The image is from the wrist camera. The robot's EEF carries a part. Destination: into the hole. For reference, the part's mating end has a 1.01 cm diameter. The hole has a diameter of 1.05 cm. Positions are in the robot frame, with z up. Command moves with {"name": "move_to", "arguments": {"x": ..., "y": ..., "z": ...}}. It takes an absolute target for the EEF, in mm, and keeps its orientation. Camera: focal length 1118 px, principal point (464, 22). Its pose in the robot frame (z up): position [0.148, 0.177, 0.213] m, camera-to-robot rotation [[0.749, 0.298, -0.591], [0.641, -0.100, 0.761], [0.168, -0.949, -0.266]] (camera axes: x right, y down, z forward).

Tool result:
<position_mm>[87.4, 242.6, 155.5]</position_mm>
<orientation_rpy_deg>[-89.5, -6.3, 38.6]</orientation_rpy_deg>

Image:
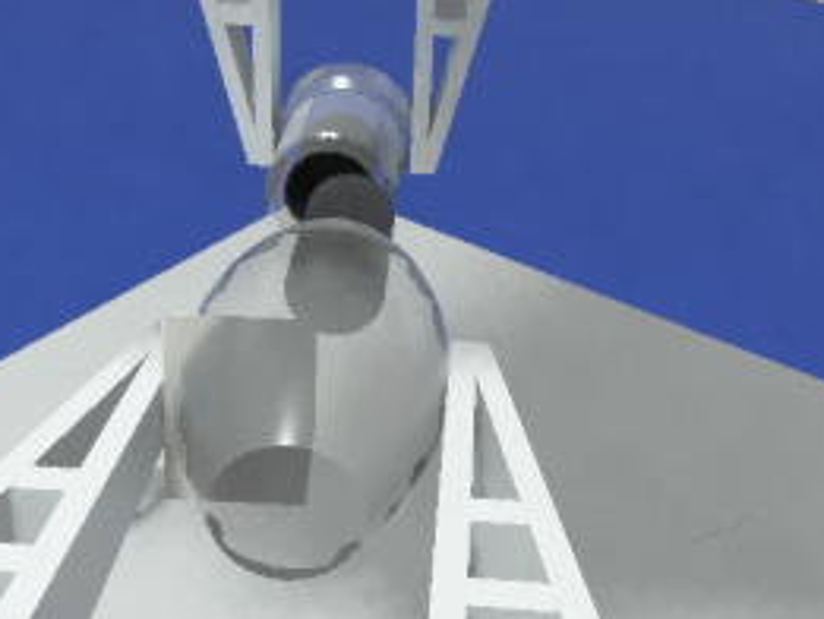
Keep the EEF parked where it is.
{"name": "move_to", "arguments": {"x": 87.4, "y": 242.6, "z": 155.5}}
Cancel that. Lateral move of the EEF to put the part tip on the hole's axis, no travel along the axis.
{"name": "move_to", "arguments": {"x": 84.9, "y": 240.5, "z": 153.1}}
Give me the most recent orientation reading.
[-89.5, -6.3, 38.6]
